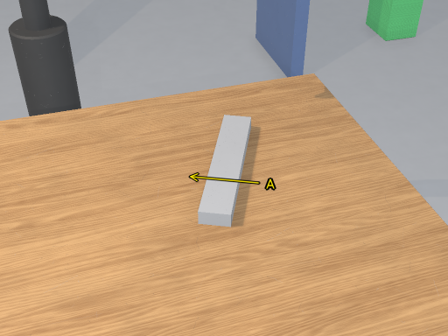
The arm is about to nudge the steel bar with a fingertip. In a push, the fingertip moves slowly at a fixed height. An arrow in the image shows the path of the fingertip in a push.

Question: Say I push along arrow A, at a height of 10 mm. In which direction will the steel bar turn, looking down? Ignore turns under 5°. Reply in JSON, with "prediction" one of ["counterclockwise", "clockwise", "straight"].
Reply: {"prediction": "clockwise"}

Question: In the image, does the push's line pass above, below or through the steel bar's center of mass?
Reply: Below it

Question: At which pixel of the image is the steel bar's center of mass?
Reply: (227, 165)

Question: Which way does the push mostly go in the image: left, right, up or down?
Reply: left

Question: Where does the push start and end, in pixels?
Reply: From (258, 182) to (190, 176)
